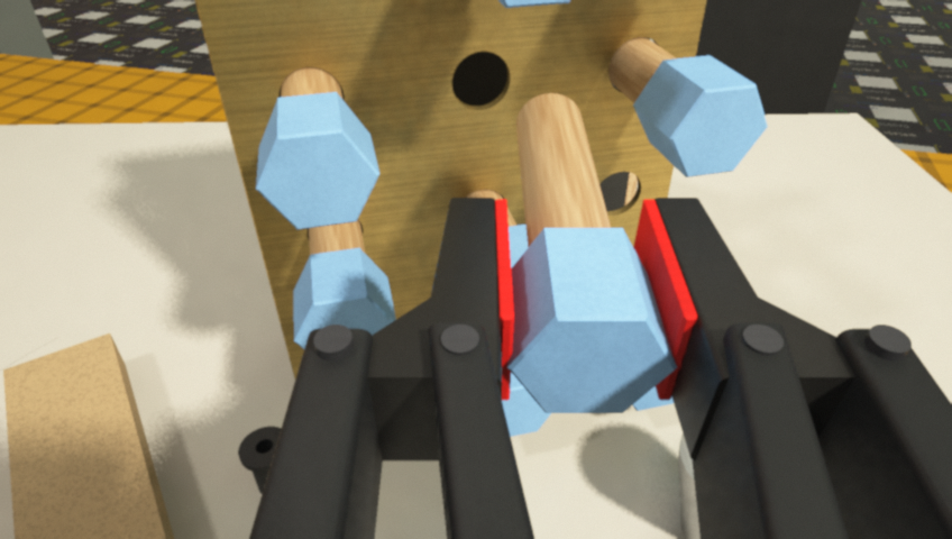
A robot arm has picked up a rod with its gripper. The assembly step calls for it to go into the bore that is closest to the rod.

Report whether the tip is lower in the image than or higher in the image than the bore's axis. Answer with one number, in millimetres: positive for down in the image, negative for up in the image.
-0.8
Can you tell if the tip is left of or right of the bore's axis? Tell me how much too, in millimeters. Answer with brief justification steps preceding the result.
Tip at (547, 119), bore at (481, 81)
Gap along the axis ≈ 28.0 mm
Pushed straight in, it lands at (513, 75)
Its miss has a component of 31.8 px right
Scale that way ≈ 3.79 px/mm
Offset = 31.8 / 3.79 = 8.4 mm
Final answer: Right, 8.4 mm
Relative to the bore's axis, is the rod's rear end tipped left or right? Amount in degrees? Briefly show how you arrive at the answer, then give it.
Tip at (547, 119)
50 mm back along its center line: (574, 265)
If it were straight, that would be at (646, 244)
The difference has a component of 67.0 px left
At about 5.82 px/mm, that's 67.0 / 5.82 = 11.5 mm
Its rear end leans asin(11.5 / 50) = 13° that way, so its tip points right
Final answer: Left, 13 deg
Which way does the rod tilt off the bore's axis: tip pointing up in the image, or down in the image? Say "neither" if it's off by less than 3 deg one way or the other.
Up
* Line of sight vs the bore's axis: 25 deg
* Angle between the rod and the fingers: 0 deg
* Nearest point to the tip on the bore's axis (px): (511, 126)
